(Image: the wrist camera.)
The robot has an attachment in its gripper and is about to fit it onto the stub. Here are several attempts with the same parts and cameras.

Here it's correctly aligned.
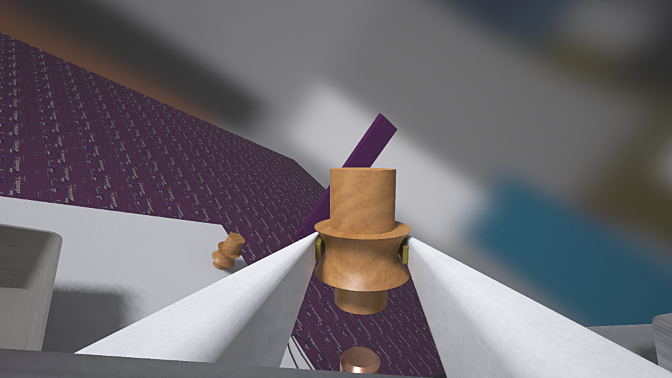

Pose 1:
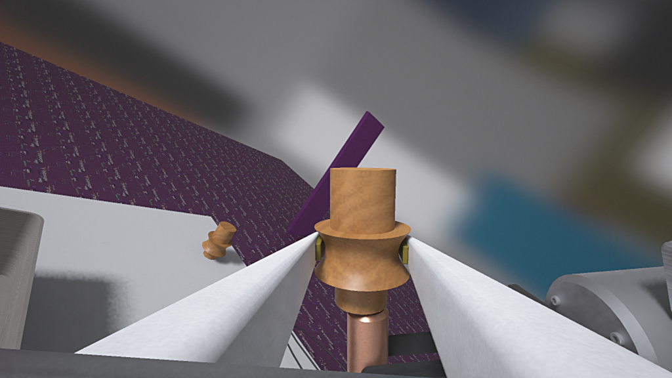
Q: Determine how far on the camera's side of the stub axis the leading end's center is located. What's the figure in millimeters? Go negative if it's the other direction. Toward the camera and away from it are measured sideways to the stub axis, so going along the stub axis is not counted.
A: -1.3
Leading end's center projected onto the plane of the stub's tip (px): [360, 305]
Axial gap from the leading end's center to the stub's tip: 1.8 mm

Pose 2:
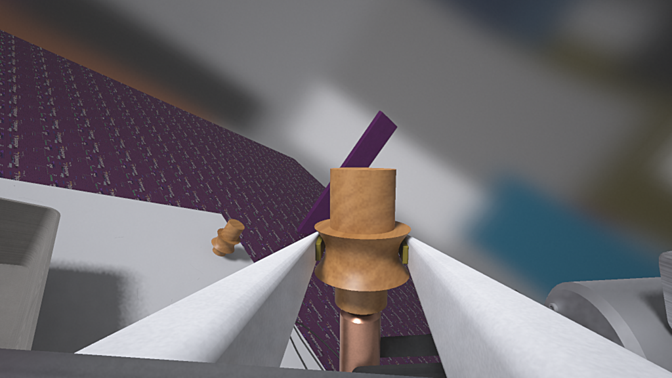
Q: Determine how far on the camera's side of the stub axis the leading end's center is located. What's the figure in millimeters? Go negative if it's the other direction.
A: 0.2
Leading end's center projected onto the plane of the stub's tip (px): [360, 308]
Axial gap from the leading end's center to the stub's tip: 3.4 mm

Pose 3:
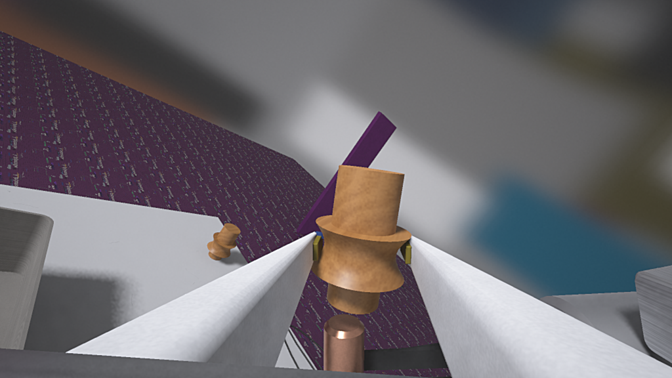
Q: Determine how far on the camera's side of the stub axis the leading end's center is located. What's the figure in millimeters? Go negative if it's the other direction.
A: 0.0
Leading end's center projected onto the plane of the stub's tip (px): [351, 322]
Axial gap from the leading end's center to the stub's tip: 10.9 mm

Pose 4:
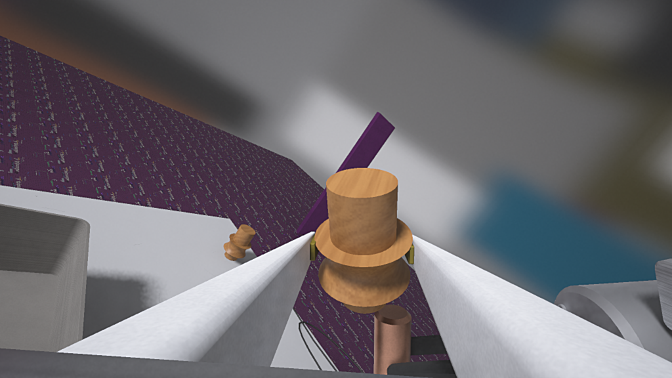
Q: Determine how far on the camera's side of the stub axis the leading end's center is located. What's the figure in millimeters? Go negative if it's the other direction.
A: 9.7
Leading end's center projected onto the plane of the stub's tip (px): [363, 319]
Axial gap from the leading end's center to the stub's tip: 13.1 mm

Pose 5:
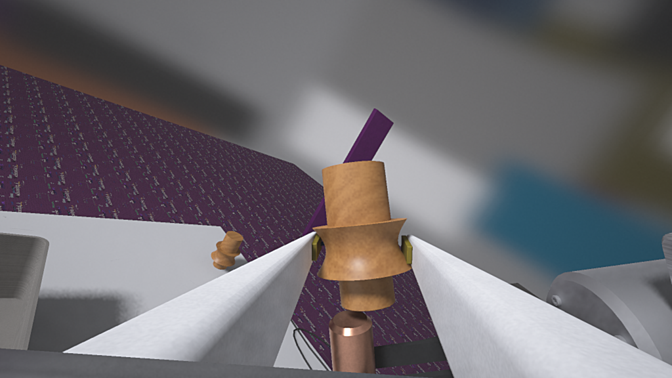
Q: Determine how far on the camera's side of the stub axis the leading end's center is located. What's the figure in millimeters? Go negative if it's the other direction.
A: -3.7
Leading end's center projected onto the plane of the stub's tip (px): [368, 313]
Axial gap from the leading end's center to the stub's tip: 5.1 mm

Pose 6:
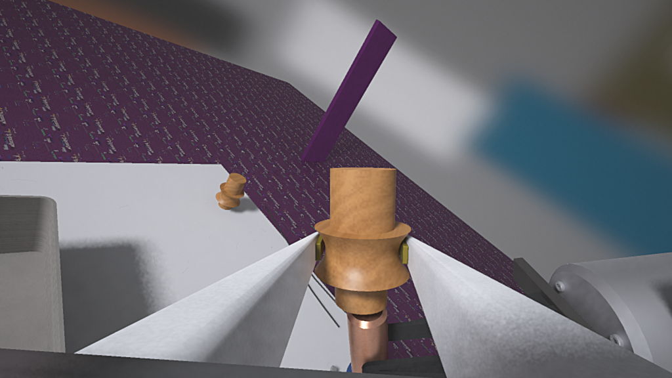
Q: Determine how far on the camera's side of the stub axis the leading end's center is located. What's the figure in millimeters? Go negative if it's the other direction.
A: -0.1
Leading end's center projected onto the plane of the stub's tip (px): [361, 309]
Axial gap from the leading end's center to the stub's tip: 4.6 mm

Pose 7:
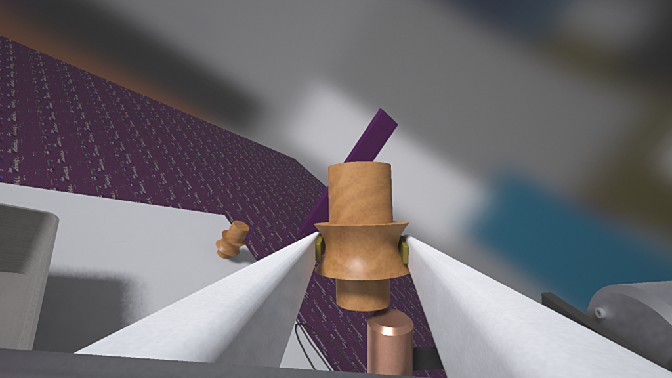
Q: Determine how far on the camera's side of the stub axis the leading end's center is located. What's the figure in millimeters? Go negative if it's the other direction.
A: -7.3
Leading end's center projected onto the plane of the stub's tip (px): [363, 307]
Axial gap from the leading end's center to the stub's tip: 2.2 mm
